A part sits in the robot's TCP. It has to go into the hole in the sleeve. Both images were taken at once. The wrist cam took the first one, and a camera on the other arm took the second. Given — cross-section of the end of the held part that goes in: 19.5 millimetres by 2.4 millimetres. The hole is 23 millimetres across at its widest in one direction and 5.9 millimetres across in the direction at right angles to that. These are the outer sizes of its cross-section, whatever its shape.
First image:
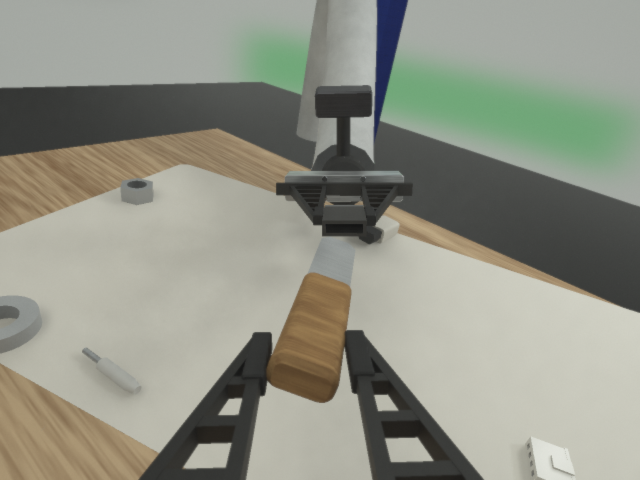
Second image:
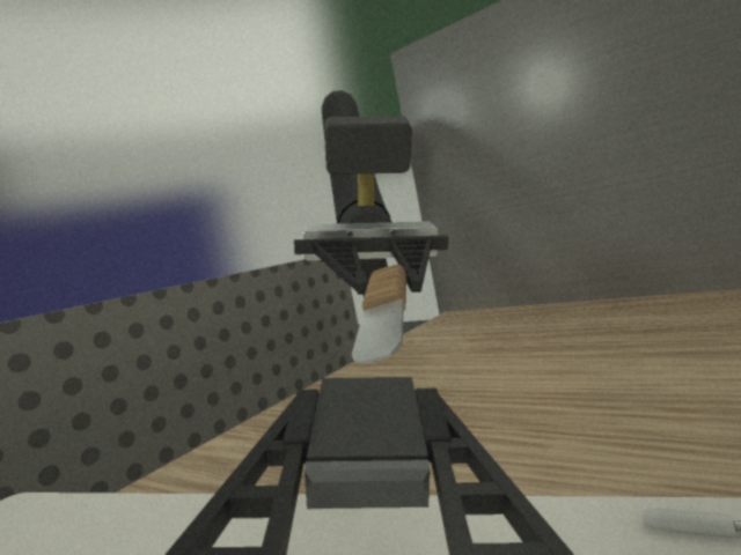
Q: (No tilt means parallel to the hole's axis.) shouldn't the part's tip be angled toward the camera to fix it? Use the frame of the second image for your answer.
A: no
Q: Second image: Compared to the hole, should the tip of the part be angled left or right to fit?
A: Right.
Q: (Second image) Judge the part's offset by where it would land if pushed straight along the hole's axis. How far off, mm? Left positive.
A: -2.9 mm
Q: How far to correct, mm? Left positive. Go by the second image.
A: 2.9 mm
